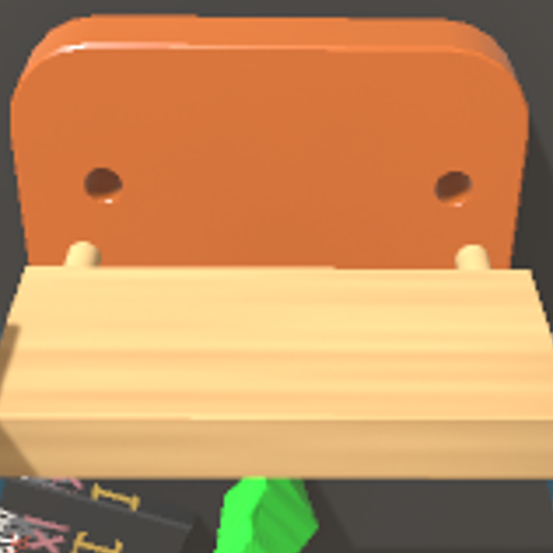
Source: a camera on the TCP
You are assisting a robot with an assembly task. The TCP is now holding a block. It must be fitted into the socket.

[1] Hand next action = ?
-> It's lined up and straight, so slide it straight in.
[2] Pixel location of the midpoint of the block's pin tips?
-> (278, 255)
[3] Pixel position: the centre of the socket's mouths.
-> (279, 187)
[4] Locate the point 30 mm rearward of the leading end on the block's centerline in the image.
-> (278, 400)
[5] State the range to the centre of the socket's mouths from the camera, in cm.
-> 16.4 cm
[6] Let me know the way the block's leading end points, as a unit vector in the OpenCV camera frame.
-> [-0.01, -0.60, 0.80]
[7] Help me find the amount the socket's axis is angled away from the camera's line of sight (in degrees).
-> 26 deg
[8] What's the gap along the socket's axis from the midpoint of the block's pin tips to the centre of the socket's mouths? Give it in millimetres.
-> 19 mm
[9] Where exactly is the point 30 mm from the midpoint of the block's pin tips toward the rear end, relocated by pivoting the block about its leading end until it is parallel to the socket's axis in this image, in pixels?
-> (278, 400)
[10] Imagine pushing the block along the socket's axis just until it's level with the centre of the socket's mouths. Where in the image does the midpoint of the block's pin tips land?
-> (279, 187)
